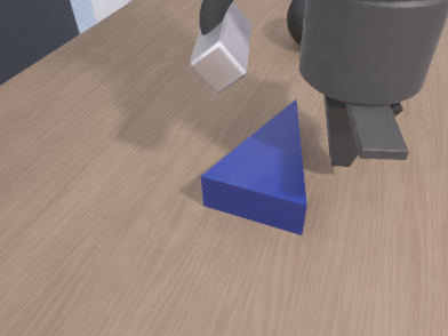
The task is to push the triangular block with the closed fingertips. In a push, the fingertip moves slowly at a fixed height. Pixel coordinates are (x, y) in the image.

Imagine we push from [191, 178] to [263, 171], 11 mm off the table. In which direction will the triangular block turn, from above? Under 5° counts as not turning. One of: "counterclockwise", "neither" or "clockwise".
counterclockwise
